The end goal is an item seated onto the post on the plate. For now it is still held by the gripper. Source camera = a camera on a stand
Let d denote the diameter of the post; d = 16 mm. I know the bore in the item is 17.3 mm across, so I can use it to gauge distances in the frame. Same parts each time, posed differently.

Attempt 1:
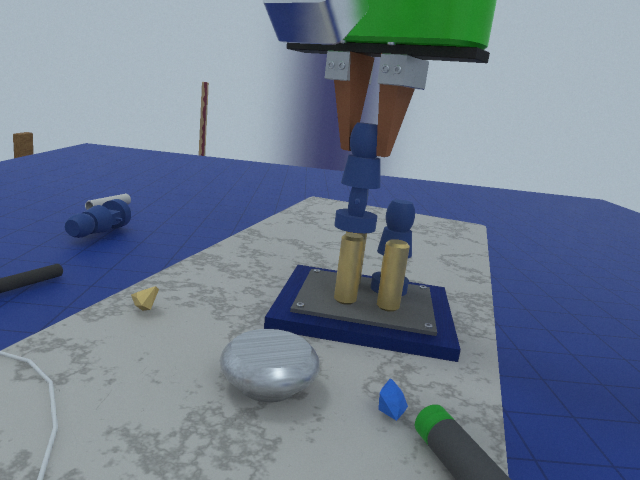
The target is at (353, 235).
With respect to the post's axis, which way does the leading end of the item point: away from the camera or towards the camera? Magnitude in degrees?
0.0 degrees
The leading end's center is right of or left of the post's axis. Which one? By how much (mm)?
0.0 mm
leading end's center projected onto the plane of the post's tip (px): (353, 235)
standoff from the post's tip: 5.3 mm

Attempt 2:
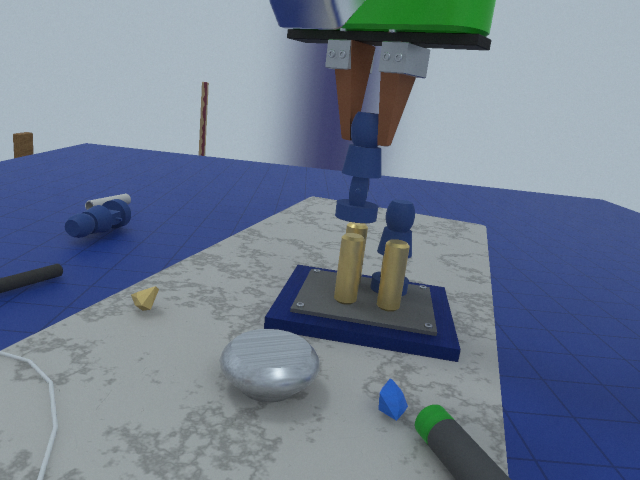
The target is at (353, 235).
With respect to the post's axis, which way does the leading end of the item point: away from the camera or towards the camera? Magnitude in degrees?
0.0 degrees
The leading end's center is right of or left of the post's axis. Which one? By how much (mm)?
0.3 mm left
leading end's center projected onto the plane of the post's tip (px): (353, 235)
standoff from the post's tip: 12.0 mm

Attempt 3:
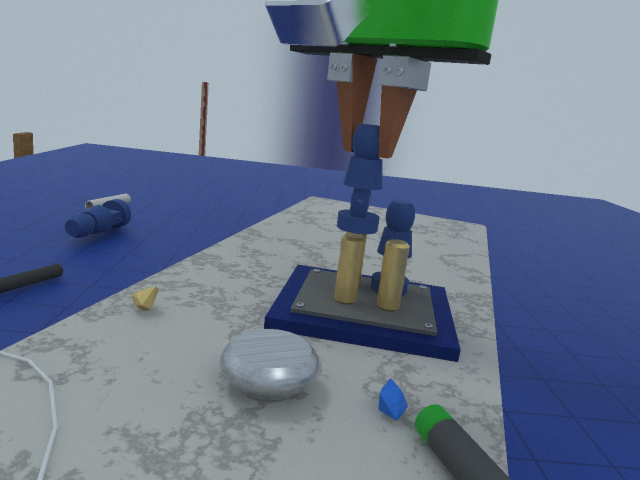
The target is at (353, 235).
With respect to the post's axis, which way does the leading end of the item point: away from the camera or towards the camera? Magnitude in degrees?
0.0 degrees
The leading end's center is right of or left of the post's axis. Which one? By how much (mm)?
1.6 mm right
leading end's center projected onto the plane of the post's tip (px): (356, 235)
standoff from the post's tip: 4.6 mm

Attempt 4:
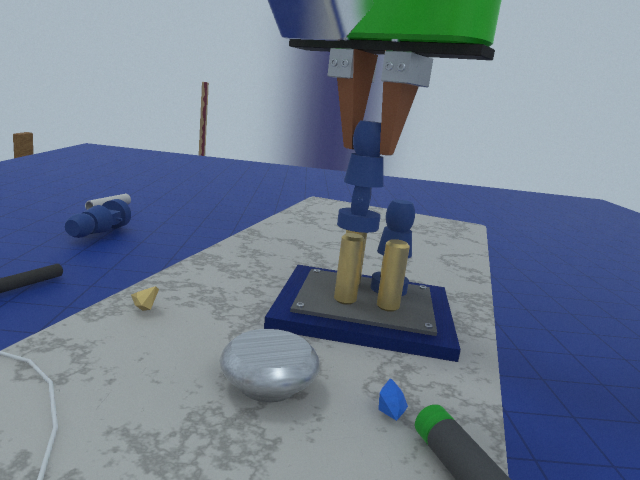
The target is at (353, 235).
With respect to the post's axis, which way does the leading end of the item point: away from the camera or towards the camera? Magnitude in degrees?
0.0 degrees
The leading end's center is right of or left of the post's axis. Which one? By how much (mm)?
1.9 mm right
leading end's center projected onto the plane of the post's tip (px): (356, 236)
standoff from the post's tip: 6.8 mm

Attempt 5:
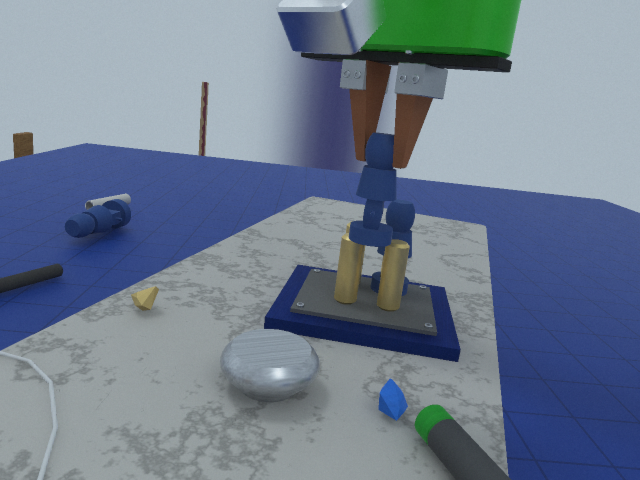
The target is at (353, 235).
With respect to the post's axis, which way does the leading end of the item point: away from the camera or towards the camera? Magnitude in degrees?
0.0 degrees
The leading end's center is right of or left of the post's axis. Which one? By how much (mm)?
10.9 mm right
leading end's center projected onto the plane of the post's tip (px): (369, 241)
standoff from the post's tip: 0.7 mm

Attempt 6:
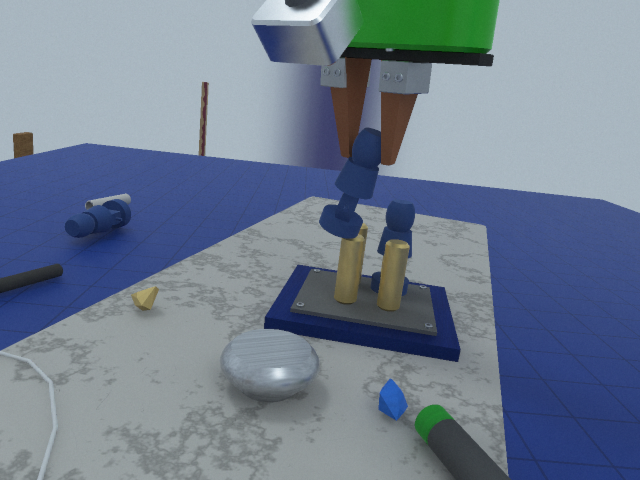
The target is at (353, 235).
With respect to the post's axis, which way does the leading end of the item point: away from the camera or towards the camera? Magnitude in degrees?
11.2 degrees away
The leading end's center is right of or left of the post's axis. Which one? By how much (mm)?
10.9 mm left
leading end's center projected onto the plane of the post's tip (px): (337, 233)
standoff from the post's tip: 4.2 mm

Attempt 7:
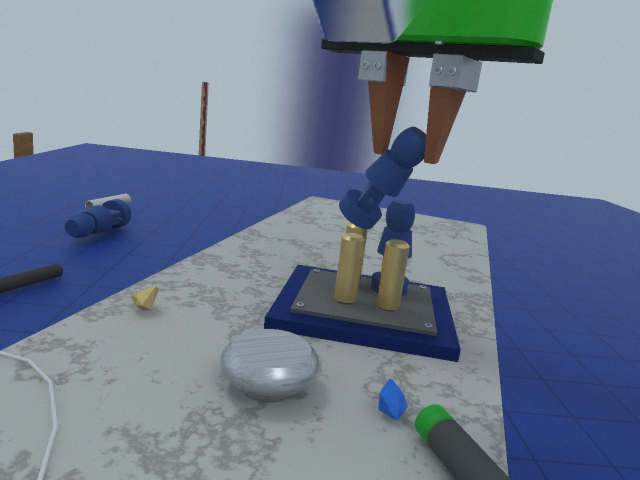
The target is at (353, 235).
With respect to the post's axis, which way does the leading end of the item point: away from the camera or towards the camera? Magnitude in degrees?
18.3 degrees away
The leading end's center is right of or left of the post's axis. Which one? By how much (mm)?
0.3 mm left
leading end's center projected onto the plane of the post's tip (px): (353, 235)
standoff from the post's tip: 14.6 mm
